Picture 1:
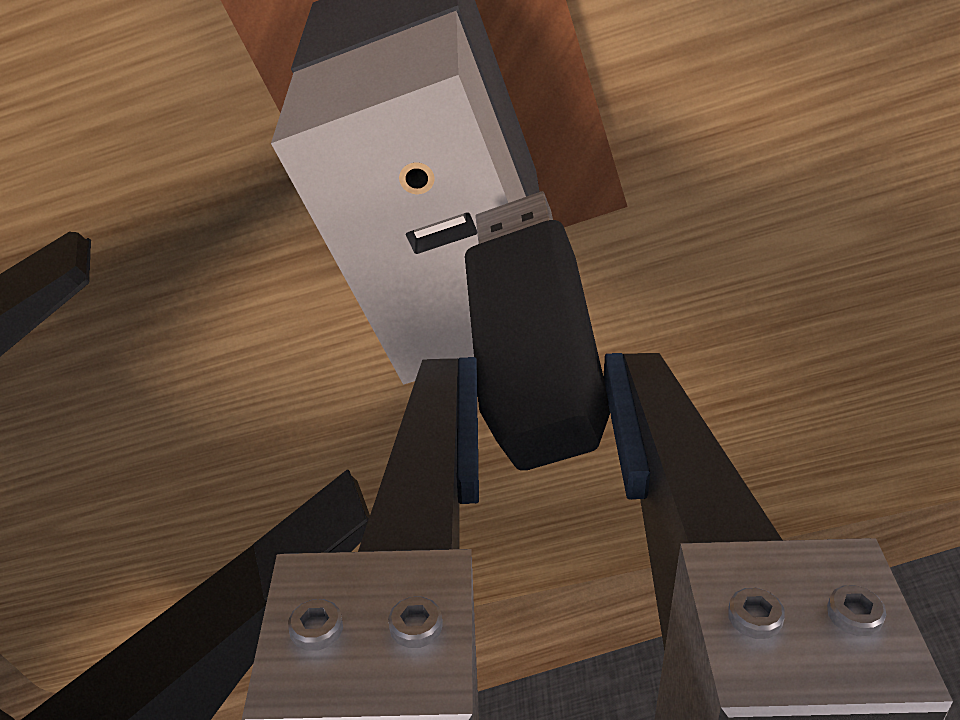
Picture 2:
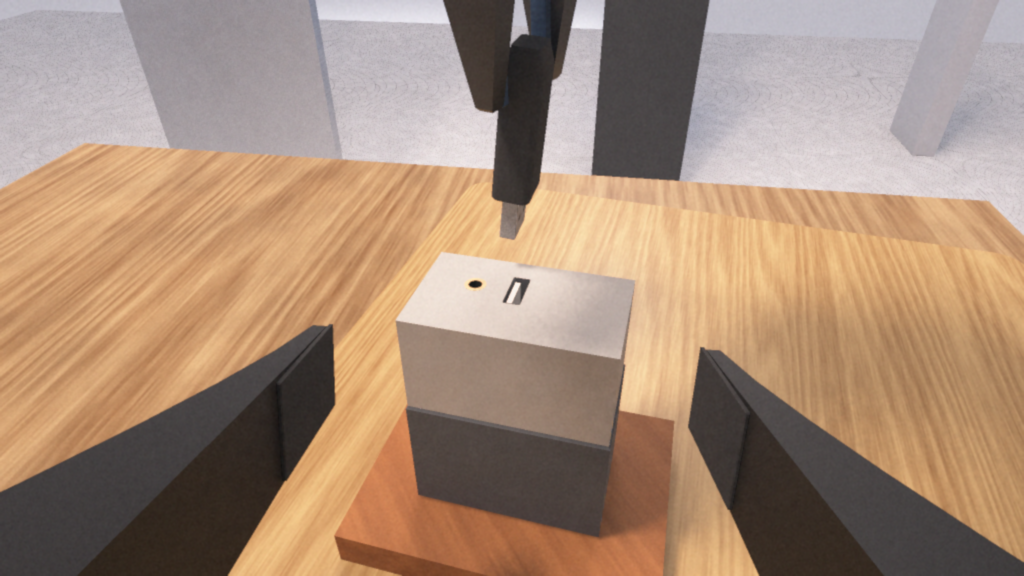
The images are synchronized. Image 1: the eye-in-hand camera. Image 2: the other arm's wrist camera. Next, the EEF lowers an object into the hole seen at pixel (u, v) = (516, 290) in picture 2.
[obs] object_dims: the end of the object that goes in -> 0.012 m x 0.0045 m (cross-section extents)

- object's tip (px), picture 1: [513, 212]
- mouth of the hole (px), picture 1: [441, 233]
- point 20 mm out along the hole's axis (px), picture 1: [441, 296]
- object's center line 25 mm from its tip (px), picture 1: [529, 309]
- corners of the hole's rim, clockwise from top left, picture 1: [404, 233], [469, 211], [478, 233], [415, 254]
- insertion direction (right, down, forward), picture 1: [-0.03, -0.63, 0.78]
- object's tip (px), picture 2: [512, 228]
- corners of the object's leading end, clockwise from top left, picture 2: [509, 217], [524, 220], [514, 240], [498, 237]
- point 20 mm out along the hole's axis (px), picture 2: [517, 226]
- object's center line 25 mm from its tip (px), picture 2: [520, 146]
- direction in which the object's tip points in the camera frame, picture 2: [-0.09, 0.80, 0.59]
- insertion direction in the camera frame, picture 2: [0.00, 0.81, 0.58]
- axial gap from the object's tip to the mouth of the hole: 10 mm
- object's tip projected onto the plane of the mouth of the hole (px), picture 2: [512, 259]
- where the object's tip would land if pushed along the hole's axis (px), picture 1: [509, 182]
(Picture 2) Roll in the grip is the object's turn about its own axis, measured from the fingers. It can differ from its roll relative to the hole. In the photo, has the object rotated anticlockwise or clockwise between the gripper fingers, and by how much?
It has rotated 19° anticlockwise between the fingers.
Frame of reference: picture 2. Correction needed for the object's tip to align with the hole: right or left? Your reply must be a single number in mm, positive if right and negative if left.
1
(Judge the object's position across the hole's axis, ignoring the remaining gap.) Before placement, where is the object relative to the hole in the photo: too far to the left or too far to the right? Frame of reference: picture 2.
It's too far to the left.
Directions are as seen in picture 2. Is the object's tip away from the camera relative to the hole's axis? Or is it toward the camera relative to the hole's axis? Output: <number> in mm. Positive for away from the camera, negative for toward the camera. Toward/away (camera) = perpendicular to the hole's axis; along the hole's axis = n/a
16
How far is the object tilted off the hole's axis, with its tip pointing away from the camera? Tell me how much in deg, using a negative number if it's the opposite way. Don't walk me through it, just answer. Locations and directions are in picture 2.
1
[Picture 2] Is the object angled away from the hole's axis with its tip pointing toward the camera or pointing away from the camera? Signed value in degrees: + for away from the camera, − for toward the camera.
1
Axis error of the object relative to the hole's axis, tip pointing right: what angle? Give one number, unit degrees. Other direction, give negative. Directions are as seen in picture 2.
-5
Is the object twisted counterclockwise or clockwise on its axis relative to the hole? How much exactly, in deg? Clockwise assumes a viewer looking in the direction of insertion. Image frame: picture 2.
1° counterclockwise
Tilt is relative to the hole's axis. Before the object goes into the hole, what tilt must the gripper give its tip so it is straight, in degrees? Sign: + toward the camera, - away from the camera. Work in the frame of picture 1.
-5°
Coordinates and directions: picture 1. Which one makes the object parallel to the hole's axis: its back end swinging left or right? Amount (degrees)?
2° left
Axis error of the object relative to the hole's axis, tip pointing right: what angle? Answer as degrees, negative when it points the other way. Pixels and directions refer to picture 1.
-2
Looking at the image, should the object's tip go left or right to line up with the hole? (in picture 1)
left
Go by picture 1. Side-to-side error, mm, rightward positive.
13 mm
